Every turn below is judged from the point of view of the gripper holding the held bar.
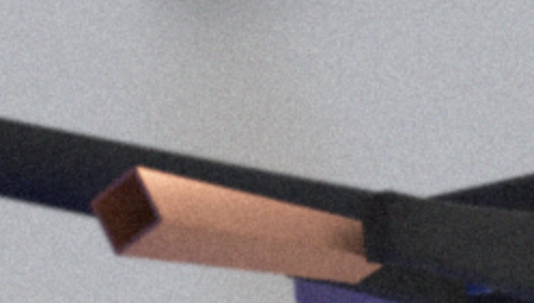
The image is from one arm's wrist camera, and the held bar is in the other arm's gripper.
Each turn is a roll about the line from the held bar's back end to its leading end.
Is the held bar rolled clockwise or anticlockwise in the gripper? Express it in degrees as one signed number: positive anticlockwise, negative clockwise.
-22
